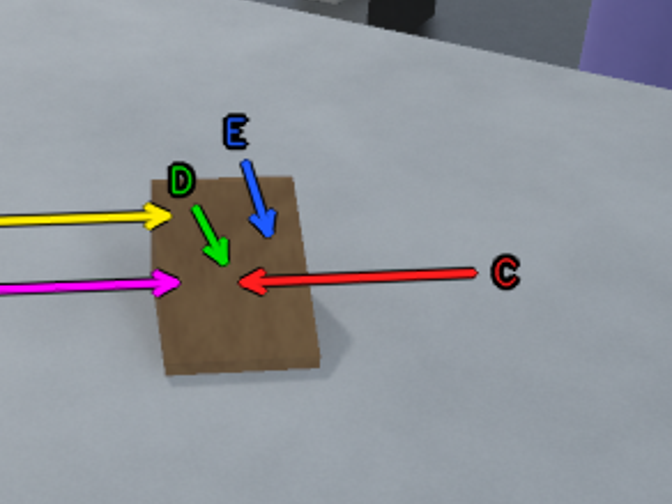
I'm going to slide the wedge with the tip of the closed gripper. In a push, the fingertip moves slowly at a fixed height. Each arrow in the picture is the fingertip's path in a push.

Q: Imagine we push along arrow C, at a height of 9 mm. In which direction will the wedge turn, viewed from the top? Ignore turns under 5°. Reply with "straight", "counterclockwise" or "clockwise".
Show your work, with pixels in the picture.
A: The push goes from (473, 272) to (243, 282).
In the picture, it goes mostly left.
The center of mass is at (228, 271).
The push's line passes below the center of mass.
Pushing left, below the center of mass, turns it clockwise.
Answer: clockwise
